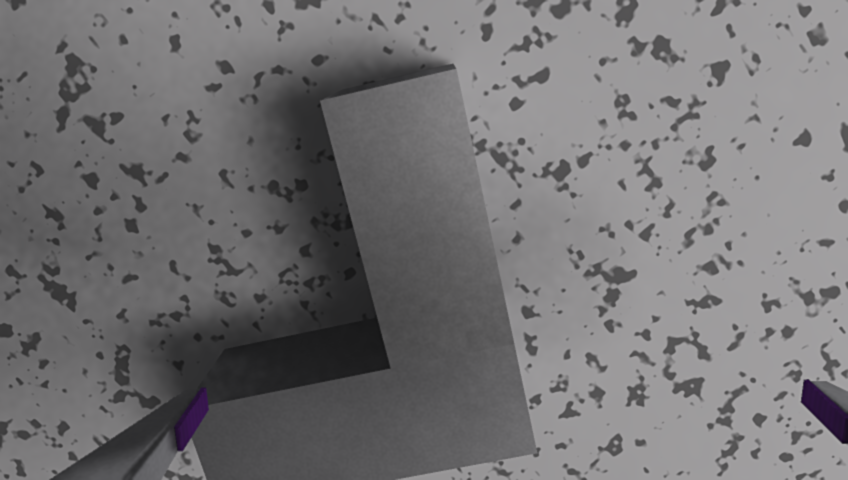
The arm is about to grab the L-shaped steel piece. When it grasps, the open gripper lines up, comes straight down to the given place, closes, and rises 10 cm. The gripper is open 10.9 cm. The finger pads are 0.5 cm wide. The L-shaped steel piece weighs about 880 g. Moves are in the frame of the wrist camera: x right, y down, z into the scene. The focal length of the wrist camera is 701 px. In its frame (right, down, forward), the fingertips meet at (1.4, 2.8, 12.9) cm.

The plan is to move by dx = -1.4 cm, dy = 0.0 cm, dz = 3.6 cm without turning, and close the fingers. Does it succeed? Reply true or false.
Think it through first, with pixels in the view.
Open fingertips: (194, 365) and (655, 358)
Their height above the table: 1.7 cm
Way in: clear.
The fingers overlap it by 1.5 cm from their tips.
Width at the pads: 5.0 cm
Once gripped, the pads press on it about 20° from head-on.
Weight: about 880 g
Center of mass: (390, 318), 1.5 cm horizontally from the middle of where it's gripped
The pads can hold that.
Answer: true

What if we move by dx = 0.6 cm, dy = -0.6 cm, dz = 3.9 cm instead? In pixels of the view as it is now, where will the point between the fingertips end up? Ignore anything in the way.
(509, 334)

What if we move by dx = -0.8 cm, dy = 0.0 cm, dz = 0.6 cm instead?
(454, 387)

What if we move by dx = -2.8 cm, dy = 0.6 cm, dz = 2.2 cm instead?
(362, 398)

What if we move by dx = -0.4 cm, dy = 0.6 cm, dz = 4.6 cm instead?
(463, 375)

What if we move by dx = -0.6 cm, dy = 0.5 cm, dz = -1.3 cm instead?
(475, 442)

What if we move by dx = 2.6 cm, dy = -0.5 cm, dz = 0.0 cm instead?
(644, 369)

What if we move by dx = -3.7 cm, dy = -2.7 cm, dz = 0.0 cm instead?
(300, 249)
